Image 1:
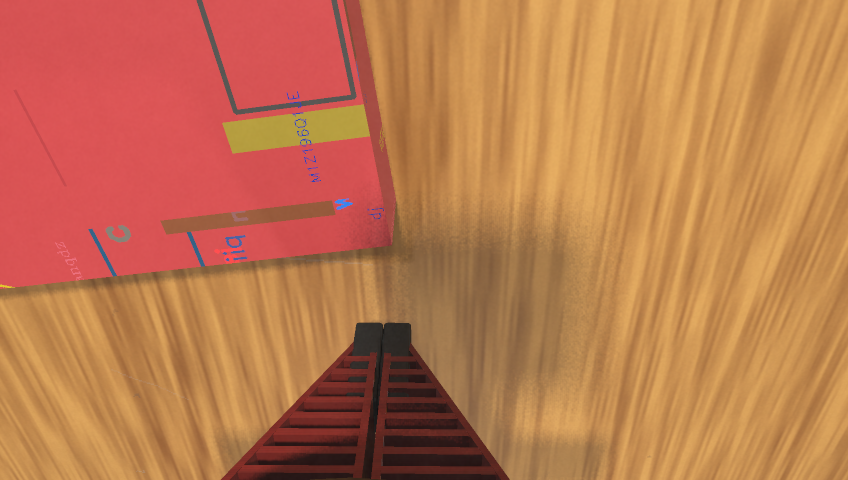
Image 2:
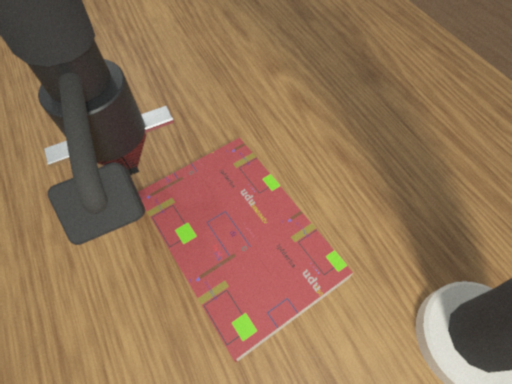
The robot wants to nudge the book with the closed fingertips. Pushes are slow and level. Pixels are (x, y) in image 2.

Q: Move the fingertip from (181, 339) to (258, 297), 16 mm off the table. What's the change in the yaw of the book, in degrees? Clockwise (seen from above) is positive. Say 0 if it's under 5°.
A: -22
